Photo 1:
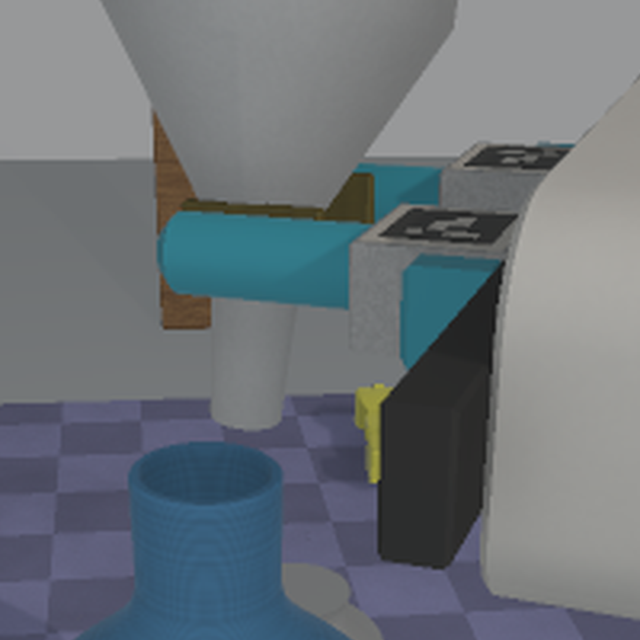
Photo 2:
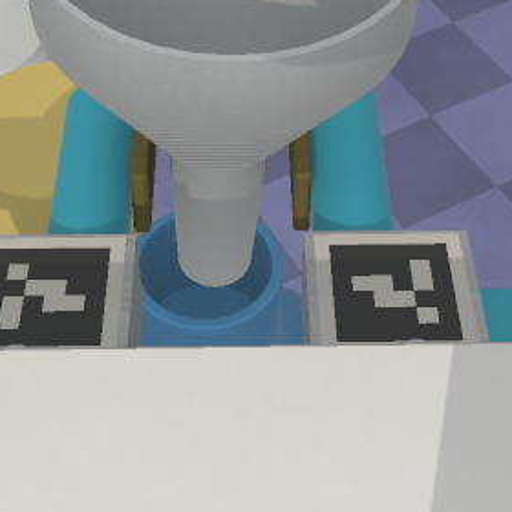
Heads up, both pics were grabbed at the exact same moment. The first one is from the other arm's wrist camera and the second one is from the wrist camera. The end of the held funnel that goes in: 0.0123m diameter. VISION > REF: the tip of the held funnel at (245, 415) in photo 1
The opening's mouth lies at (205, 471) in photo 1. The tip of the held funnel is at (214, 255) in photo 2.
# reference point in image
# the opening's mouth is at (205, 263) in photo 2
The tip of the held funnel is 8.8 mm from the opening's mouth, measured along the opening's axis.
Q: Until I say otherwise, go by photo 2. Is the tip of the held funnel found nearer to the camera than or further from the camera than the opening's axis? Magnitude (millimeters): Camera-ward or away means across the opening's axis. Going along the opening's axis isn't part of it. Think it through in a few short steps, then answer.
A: Photo 2: leading end at (214, 255), opening at (205, 263)
Photo 1: leading end at (245, 415), opening at (205, 471)
Let g be the gap along the axis, d the offset away from photo 2's camera, and s the offset to the right in photo 2
s ≈ 1.3 mm
In photo 2 it looks 1.0 mm out along the axis: 0.62 g + 0.79 d = 1.0
In photo 1 it looks 7.6 mm out along the axis: 0.91 g + 0.17 d + 0.38 s = 7.6
Solving: g = 8.9 mm, d = -5.7 mm
=> nearer, 5.7 mm
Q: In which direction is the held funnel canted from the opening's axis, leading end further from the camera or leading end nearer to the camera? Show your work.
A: Leading end at (214, 255)
30 mm back along its center line: (219, 108)
If it were straight, that would be at (213, 94)
The difference has a component of 12.8 px nearer to the camera
At about 5.93 px/mm, that's 12.8 / 5.93 = 2.2 mm
Its back end leans asin(2.2 / 30) = 4° that way, so its leading end points further from the camera
=> further
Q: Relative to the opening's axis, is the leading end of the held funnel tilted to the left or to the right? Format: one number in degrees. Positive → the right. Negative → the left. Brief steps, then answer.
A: Leading end at (214, 255)
30 mm back along its center line: (219, 108)
If it were straight, that would be at (213, 94)
The difference has a component of 6.0 px to the right
At about 8.48 px/mm, that's 6.0 / 8.48 = 0.7 mm
Its back end leans asin(0.7 / 30) = 1° that way, so its leading end points to the left
=> -1
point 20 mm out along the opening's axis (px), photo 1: (202, 333)
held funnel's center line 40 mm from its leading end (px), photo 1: (269, 98)
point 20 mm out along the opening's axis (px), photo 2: (204, 167)
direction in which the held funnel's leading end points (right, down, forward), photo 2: [-0.05, 0.71, 0.70]
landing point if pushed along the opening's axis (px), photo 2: (214, 295)
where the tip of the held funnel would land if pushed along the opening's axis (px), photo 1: (246, 474)
